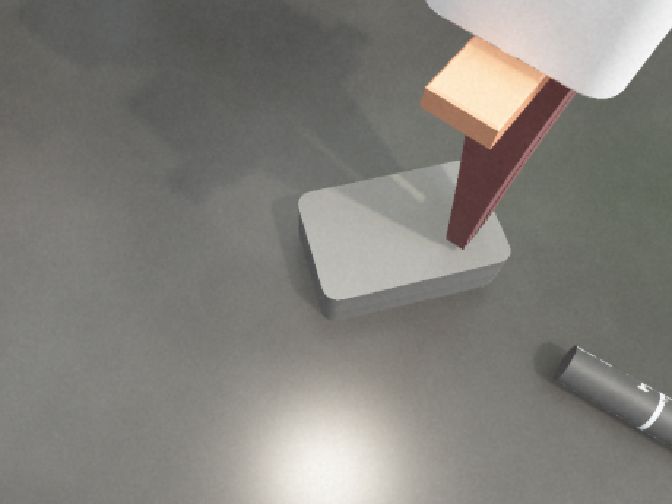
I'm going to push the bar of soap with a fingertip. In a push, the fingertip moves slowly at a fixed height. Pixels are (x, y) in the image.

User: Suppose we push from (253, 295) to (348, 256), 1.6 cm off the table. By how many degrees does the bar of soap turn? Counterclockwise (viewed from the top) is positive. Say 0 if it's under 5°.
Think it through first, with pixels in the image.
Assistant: In the image, it goes mostly right.
The center of mass is at (398, 239). Projected to the push's height, it's at (400, 234).
The push's line passes through the center of mass.
Pushing right, through the center of mass, slides it with almost no turn.
Answer: 0
